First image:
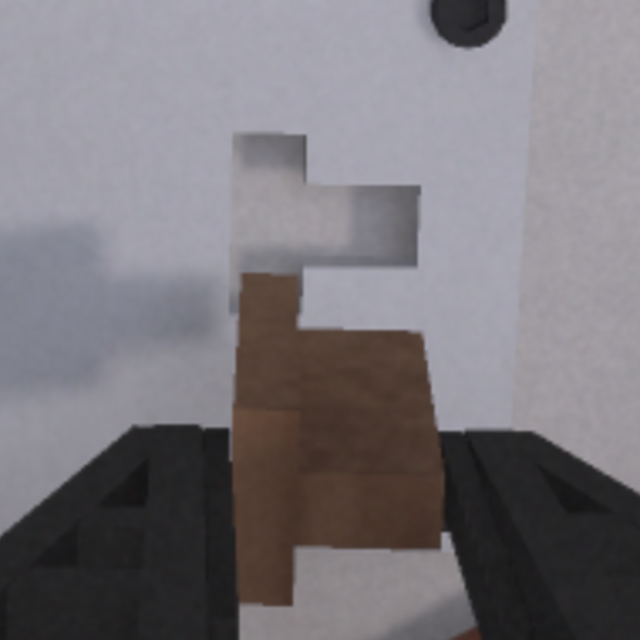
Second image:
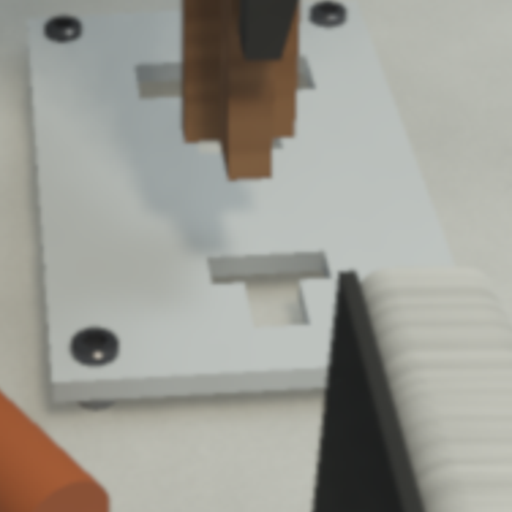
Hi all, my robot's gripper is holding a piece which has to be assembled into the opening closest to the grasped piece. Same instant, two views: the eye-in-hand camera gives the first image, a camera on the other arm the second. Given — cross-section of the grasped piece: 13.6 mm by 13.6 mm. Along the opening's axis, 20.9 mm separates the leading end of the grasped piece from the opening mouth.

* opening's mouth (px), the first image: (324, 226)
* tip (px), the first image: (329, 361)
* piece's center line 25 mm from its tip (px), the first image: (335, 489)
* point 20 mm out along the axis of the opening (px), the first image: (337, 301)
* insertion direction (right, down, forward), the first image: [0.01, -0.33, 0.94]
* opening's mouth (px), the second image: (273, 289)
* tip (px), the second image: (242, 151)
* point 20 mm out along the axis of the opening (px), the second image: (279, 157)
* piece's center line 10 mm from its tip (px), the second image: (244, 78)
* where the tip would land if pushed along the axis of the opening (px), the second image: (238, 288)
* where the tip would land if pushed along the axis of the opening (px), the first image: (317, 277)

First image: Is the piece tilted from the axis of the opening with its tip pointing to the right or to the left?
right

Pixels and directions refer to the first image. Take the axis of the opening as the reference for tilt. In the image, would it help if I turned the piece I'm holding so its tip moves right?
No

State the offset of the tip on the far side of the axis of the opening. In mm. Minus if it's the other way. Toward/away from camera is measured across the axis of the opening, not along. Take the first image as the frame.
4

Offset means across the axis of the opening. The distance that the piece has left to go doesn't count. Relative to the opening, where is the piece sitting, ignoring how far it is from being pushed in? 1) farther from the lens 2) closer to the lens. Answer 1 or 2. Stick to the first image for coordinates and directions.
1

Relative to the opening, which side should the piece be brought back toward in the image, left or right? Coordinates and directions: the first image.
Right

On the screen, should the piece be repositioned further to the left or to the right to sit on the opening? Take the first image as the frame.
It should be repositioned further to the right.
